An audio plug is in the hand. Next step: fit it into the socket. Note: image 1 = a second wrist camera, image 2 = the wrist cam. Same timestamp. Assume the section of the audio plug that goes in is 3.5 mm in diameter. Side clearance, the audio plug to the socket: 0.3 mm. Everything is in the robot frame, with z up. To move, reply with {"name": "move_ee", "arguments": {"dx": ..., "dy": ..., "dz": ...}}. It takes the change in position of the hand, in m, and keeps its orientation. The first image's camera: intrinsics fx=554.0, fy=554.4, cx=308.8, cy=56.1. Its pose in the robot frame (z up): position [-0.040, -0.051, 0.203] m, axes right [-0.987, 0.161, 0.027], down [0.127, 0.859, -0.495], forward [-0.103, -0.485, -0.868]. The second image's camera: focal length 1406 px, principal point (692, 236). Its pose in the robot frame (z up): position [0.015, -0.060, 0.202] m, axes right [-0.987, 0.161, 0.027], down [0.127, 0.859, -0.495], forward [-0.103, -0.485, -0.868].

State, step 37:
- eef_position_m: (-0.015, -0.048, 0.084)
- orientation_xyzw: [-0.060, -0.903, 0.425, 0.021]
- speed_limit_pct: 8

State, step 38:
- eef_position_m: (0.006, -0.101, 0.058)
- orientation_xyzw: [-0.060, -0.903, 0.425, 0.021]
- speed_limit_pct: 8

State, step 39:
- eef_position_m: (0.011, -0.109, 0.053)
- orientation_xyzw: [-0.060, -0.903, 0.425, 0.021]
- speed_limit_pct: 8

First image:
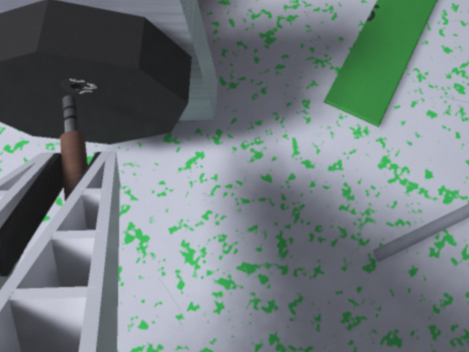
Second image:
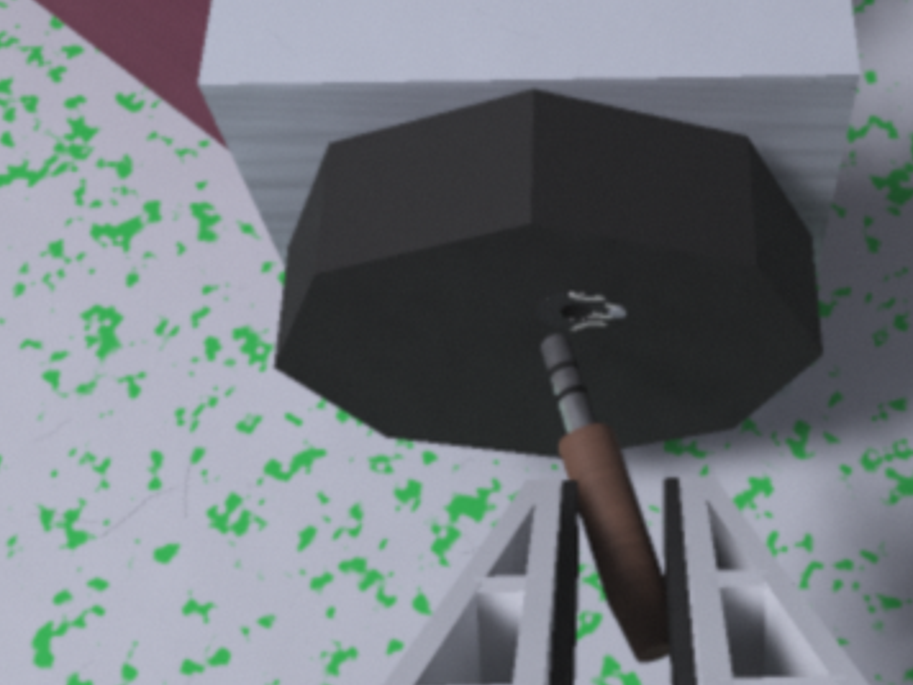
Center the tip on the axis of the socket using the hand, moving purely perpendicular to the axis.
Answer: {"name": "move_ee", "arguments": {"dx": -0.003, "dy": 0.000, "dz": 0.002}}
